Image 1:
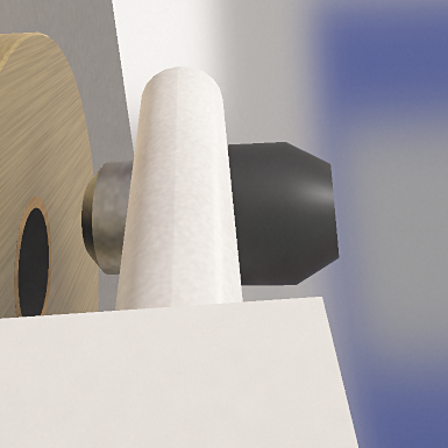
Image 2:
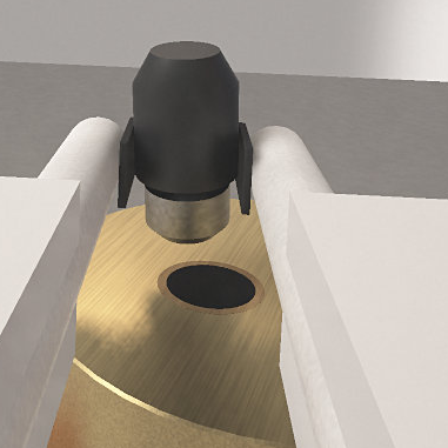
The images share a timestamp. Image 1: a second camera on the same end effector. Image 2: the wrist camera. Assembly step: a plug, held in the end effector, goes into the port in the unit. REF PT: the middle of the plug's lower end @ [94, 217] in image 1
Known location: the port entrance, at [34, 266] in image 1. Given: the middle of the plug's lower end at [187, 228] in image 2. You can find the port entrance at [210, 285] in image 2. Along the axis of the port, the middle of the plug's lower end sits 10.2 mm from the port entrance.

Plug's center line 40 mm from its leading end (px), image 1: [329, 210]
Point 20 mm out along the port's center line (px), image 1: [151, 263]
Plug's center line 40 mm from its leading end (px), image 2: [185, 53]
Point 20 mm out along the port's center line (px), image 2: [218, 196]
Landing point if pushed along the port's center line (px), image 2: [184, 272]
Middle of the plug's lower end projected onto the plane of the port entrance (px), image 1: [36, 219]

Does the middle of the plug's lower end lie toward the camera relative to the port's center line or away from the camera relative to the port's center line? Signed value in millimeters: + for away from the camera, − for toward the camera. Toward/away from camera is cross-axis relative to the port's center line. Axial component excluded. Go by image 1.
0.1

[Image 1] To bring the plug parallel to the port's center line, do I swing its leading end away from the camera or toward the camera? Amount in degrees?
Toward, 8 degrees

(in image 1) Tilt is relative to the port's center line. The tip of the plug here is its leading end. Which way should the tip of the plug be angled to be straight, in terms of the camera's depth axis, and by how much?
Toward the camera, 8°

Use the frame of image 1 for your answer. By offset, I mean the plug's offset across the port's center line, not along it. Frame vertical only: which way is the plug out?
Toward the top

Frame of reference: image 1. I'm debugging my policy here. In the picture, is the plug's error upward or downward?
Upward
